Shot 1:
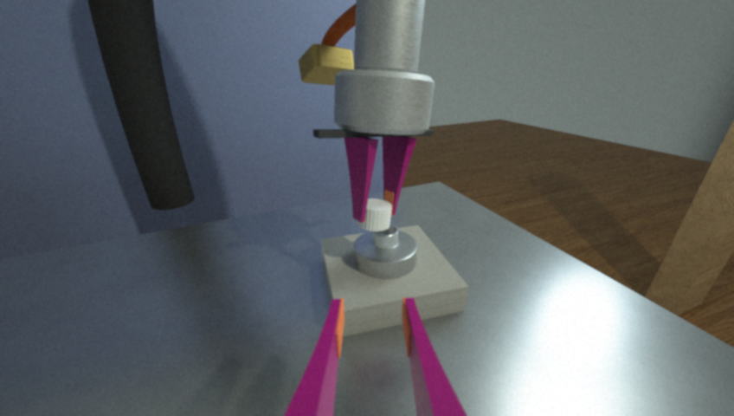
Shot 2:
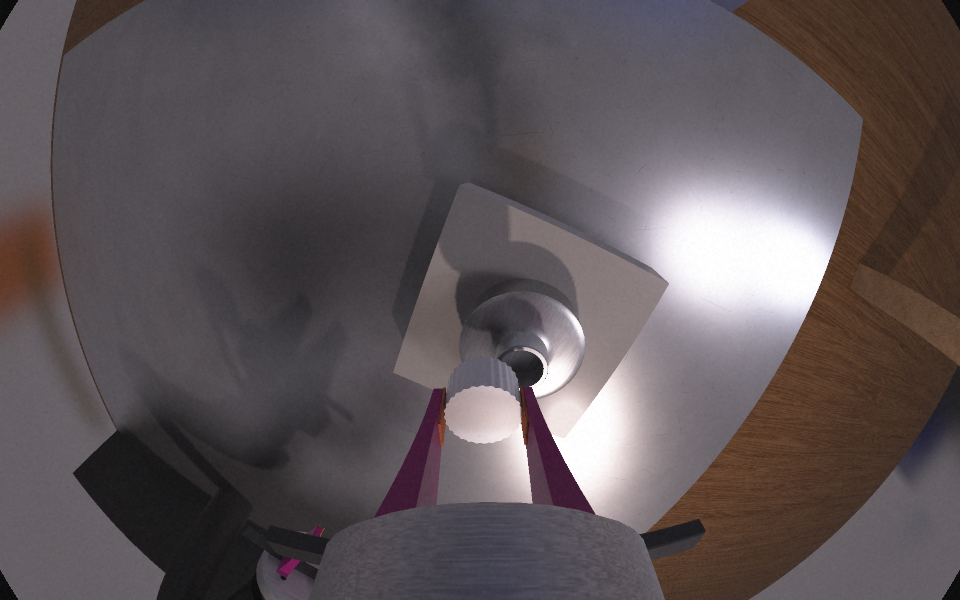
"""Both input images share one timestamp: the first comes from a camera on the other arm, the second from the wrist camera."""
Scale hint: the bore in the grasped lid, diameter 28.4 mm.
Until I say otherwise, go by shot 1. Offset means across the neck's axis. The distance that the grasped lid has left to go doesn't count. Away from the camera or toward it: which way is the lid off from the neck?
toward
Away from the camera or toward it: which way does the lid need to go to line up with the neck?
away
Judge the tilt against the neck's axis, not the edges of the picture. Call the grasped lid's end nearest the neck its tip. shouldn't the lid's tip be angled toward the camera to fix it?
no
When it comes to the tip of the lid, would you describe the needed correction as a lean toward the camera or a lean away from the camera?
Away
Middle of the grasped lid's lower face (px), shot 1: [373, 224]
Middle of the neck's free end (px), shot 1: [385, 229]
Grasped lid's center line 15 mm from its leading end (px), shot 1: [374, 210]
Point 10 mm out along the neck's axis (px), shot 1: [385, 221]
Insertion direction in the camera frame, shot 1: [0.02, 0.89, 0.46]
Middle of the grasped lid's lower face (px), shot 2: [483, 386]
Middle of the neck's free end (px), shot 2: [521, 369]
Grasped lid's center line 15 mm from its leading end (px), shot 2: [483, 406]
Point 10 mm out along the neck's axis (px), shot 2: [520, 381]
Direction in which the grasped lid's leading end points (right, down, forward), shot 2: [0.00, -0.38, 0.93]
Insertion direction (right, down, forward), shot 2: [0.13, -0.37, 0.92]
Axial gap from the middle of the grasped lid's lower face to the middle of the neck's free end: 12.9 mm
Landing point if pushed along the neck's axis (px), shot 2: [486, 371]
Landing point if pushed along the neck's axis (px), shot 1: [373, 235]
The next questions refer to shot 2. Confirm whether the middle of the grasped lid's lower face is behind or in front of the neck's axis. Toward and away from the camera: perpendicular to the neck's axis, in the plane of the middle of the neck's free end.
Behind
